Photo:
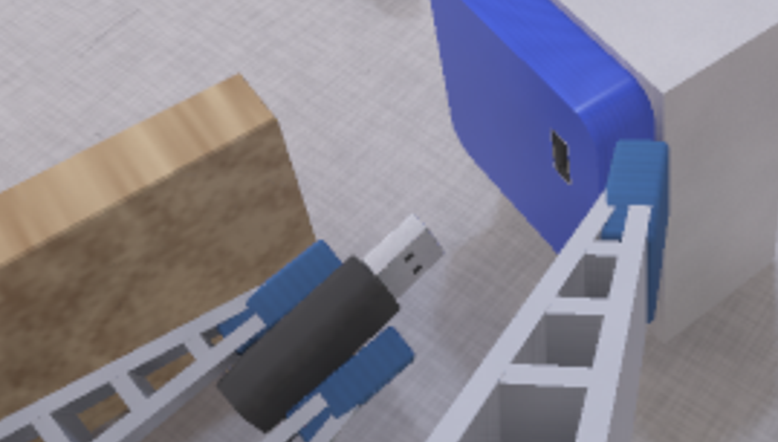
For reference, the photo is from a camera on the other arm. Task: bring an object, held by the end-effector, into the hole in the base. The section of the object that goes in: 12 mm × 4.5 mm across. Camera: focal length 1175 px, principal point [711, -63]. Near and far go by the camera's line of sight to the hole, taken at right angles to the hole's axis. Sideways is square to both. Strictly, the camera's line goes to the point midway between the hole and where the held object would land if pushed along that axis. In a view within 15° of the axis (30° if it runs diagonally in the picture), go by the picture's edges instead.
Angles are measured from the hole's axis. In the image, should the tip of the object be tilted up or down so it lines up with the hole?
down
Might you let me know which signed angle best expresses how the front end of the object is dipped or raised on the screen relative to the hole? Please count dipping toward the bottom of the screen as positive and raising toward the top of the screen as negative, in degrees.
-12.0°
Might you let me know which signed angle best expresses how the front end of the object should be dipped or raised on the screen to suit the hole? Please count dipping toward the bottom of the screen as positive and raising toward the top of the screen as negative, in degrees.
+12.0°
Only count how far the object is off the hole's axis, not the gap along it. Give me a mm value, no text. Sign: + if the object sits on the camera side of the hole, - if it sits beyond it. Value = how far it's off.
6
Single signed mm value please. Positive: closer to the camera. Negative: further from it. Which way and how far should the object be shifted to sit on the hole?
-6
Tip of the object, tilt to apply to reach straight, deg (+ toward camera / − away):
-7.7°
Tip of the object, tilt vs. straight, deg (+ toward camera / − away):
7.7°
